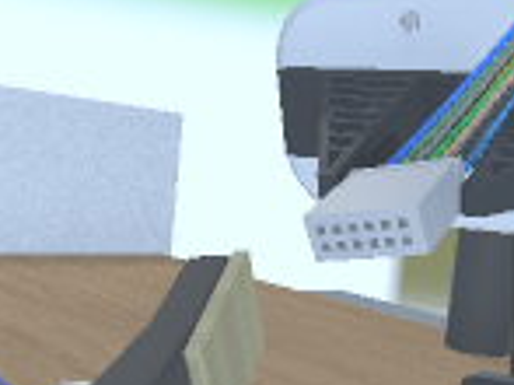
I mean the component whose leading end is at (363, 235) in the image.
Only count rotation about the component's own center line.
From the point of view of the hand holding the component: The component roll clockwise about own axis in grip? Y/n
Yes

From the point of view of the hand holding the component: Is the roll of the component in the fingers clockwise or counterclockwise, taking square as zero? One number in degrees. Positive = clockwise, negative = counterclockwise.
11

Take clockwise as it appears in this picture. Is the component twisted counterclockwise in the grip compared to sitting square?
Yes
